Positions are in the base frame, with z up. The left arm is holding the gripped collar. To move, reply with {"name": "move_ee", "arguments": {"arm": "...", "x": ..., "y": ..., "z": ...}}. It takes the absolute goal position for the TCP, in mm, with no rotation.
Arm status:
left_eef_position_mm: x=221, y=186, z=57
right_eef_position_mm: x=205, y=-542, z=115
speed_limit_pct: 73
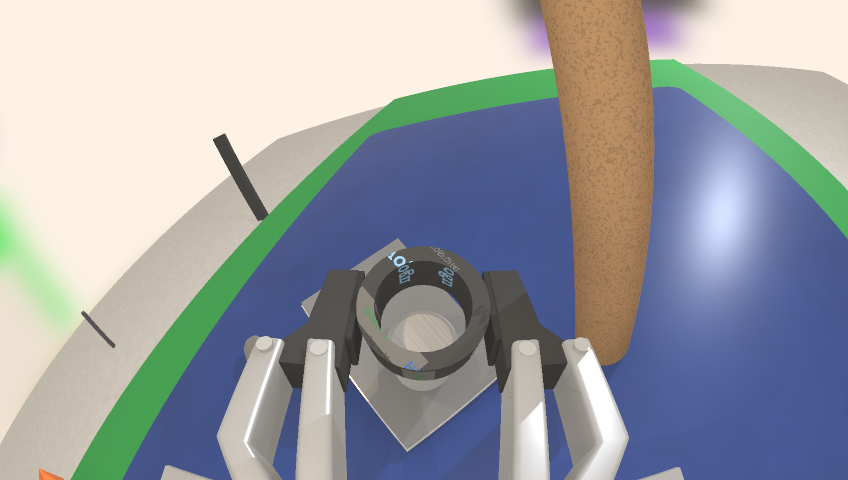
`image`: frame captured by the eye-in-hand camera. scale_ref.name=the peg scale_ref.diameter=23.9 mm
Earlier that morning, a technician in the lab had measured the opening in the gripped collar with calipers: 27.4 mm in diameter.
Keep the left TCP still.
{"name": "move_ee", "arguments": {"arm": "left", "x": 221, "y": 186, "z": 57}}
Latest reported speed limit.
73%
